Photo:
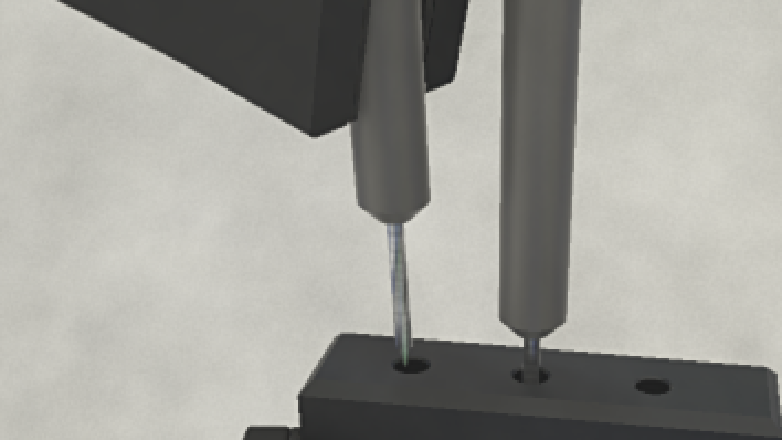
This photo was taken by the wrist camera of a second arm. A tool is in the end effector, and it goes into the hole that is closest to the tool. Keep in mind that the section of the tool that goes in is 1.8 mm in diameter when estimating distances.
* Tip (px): (405, 365)
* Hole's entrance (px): (411, 364)
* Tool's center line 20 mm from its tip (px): (392, 186)
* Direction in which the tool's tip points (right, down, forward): [0.00, 0.83, 0.56]
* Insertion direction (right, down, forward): [-0.03, 0.85, 0.53]
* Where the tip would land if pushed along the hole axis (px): (405, 377)
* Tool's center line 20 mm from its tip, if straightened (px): (399, 184)

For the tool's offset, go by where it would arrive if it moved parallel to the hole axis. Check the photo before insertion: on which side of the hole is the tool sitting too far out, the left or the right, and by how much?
The left, 0.6 mm

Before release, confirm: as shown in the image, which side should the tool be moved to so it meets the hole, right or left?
Right

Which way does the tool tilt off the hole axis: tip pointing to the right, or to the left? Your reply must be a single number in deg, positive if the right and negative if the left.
1.9

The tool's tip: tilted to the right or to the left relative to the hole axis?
Right

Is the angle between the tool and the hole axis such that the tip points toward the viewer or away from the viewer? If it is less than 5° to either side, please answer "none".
none

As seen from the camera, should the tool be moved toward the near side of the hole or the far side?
far

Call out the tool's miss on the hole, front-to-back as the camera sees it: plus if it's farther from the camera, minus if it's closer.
-2.9 mm
